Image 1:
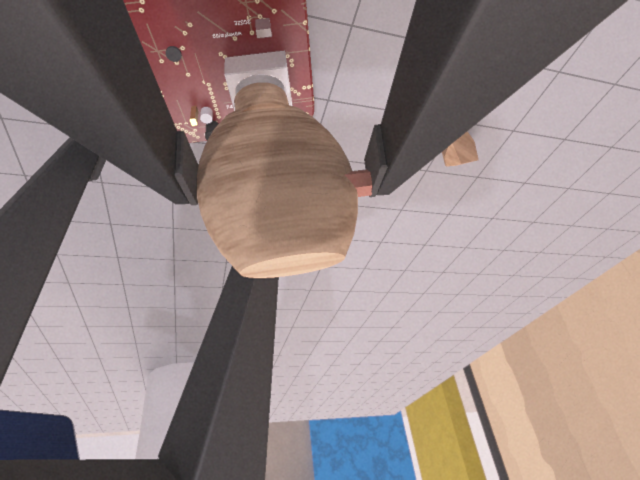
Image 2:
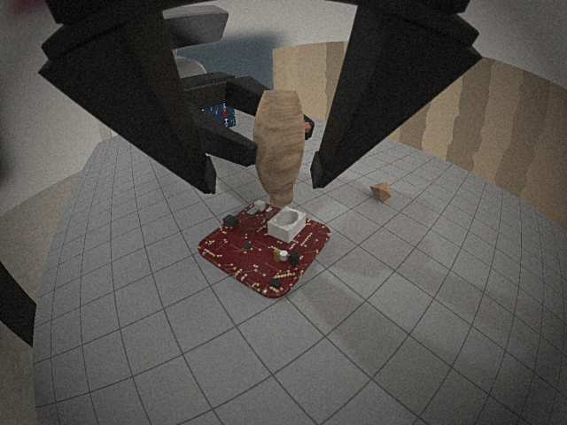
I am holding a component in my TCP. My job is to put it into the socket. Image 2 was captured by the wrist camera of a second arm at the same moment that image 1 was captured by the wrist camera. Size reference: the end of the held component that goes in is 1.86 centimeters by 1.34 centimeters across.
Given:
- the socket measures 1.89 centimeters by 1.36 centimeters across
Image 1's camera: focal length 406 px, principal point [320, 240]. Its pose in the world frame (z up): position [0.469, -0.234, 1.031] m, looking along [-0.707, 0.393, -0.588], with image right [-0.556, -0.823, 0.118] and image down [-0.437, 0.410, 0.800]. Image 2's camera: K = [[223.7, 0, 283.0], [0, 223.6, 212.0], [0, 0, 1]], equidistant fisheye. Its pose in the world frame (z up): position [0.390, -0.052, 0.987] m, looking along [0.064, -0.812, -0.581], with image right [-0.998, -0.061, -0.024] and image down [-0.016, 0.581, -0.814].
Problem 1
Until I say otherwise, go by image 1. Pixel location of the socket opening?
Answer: [260, 92]

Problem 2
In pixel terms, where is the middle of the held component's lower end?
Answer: [260, 98]

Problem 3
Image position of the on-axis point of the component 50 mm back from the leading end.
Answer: [280, 199]

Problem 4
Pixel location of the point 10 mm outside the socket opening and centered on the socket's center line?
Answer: [260, 108]

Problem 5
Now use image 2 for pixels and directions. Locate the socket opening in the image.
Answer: [287, 217]

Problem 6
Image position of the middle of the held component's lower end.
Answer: [281, 201]

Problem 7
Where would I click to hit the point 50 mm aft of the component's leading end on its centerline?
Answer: [281, 127]

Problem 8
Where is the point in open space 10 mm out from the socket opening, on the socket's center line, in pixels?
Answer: [286, 205]

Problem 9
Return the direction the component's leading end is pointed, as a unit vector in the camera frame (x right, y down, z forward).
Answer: [0.00, 0.86, 0.51]

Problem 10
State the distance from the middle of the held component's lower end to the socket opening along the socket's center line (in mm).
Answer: 11.2 mm

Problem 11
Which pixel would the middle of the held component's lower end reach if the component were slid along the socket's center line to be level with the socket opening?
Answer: [282, 214]

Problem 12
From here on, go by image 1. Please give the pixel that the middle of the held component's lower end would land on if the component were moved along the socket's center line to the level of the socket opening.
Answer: [259, 80]

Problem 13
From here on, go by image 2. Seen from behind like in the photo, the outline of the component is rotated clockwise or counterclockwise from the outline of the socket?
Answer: clockwise

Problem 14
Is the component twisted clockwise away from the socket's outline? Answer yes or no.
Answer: Yes

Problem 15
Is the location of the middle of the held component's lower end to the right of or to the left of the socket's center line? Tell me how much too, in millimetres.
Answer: left, 3.4 mm

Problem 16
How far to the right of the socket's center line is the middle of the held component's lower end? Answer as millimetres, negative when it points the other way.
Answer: -3.4

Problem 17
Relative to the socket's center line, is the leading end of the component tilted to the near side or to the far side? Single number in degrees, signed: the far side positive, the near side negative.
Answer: -5

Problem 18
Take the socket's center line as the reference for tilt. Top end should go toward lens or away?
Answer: toward

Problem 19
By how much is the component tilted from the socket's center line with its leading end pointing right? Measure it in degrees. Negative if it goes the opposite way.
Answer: -1

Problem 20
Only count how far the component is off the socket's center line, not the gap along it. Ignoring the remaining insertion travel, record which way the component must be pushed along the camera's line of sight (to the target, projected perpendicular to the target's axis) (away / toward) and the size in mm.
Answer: Toward, 3.2 mm

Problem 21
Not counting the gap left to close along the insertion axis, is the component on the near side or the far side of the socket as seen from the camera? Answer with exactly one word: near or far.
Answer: far

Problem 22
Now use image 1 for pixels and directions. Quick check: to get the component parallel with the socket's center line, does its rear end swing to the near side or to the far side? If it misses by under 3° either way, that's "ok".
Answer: ok

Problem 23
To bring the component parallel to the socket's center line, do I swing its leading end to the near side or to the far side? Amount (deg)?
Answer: near side, 2°
